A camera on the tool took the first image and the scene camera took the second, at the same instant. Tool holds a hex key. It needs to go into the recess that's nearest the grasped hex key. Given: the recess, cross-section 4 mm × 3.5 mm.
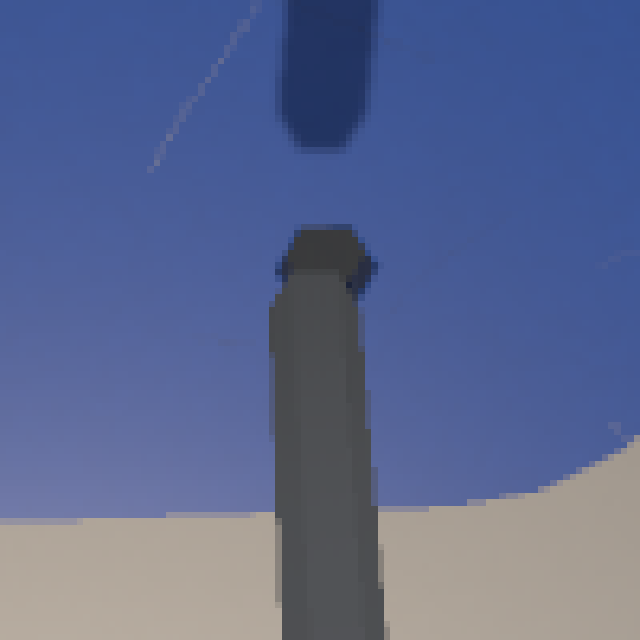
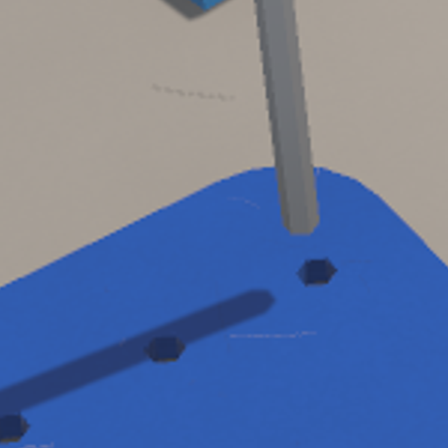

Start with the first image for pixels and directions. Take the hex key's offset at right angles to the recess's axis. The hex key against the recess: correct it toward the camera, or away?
away
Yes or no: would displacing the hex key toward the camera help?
No
